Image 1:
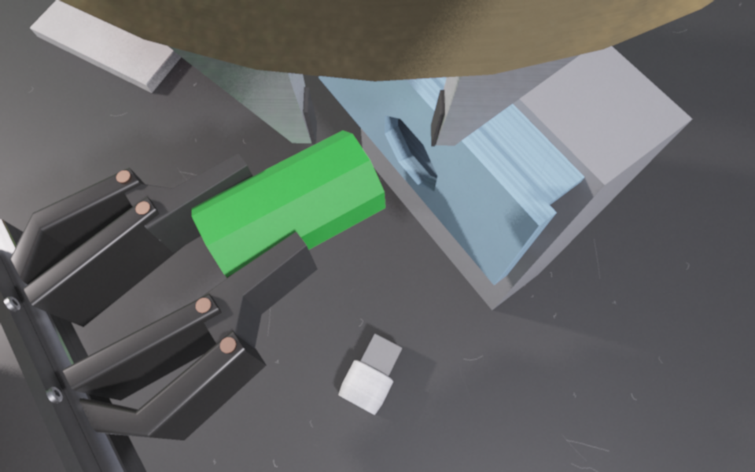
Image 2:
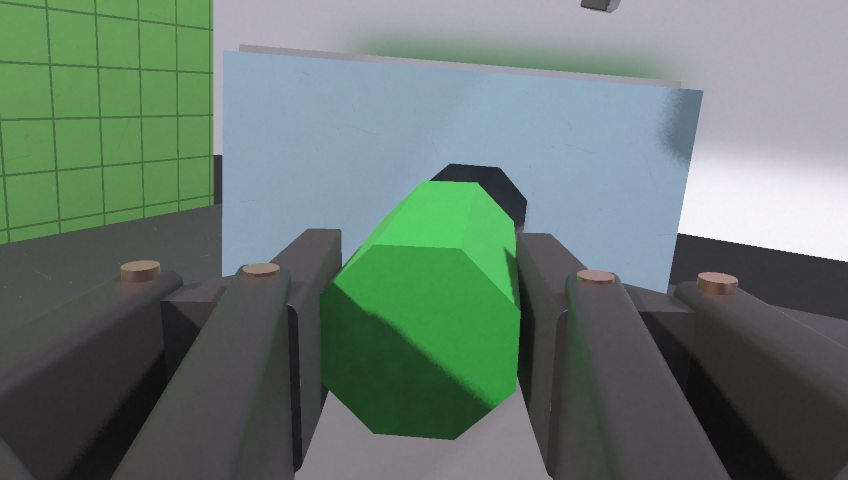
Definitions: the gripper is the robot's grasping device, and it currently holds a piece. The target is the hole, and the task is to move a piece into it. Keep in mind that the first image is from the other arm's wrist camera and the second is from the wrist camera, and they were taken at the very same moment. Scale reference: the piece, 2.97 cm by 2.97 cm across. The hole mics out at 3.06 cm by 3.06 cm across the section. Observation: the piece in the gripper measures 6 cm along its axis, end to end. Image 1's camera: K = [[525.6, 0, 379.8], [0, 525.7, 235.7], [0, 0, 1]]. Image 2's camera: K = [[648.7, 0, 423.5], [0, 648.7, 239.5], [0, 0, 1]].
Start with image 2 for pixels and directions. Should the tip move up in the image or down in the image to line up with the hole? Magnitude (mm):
1.1 mm up

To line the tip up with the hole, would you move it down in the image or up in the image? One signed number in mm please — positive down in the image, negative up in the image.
-1.1

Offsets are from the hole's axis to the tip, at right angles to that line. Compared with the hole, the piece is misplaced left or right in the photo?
Left

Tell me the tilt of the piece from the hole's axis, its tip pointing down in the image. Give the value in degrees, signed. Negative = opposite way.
0

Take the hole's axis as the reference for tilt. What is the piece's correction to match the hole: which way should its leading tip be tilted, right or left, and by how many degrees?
Left, 6 degrees
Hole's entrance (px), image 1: [409, 153]
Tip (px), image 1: [364, 169]
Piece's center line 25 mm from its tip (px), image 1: [303, 201]
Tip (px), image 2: [448, 244]
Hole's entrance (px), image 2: [469, 224]
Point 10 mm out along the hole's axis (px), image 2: [471, 233]
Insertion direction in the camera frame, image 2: [0.01, -0.25, 0.97]
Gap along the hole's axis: 16.7 mm
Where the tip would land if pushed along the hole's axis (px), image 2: [446, 228]
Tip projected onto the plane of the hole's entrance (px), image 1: [400, 145]

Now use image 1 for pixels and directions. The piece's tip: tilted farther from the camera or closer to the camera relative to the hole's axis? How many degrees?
2° closer
